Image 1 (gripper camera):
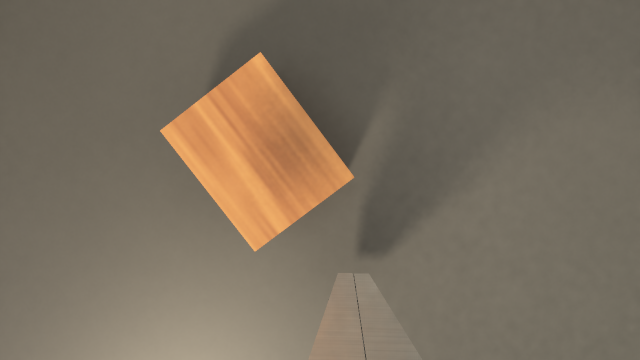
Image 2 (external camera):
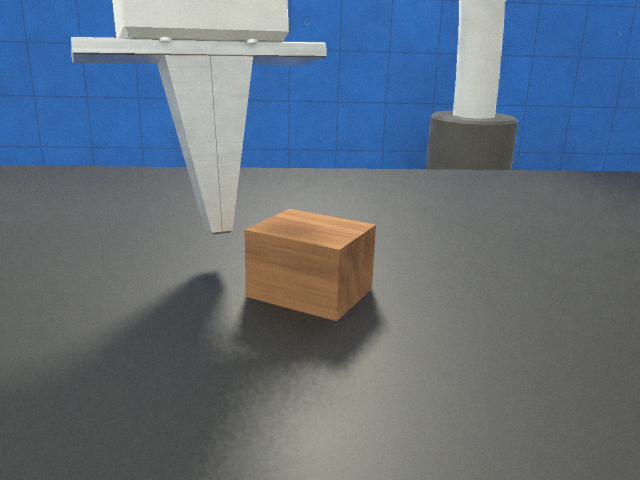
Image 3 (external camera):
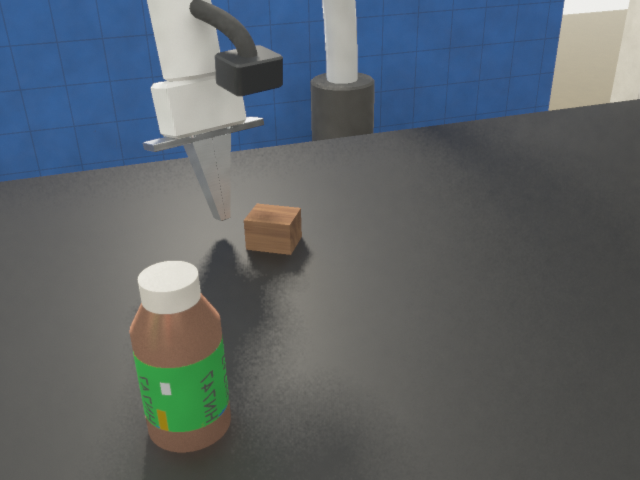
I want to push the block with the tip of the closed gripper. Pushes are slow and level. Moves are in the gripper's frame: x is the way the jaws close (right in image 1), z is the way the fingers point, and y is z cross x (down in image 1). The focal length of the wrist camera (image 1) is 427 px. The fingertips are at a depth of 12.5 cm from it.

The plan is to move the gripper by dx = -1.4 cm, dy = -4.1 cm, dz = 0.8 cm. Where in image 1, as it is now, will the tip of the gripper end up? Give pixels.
(306, 148)

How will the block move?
It slides, and turns counterclockwise by about 25° (seen from above).
